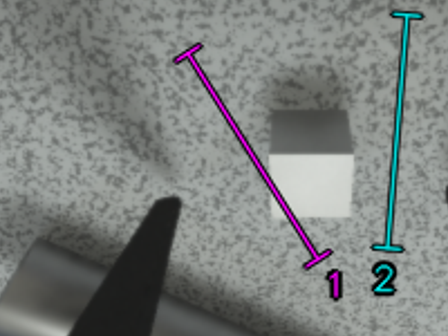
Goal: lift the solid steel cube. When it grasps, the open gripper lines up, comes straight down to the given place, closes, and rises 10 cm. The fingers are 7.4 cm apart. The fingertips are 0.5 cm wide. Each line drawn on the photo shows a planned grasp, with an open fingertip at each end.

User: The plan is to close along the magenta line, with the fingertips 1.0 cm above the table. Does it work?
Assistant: No
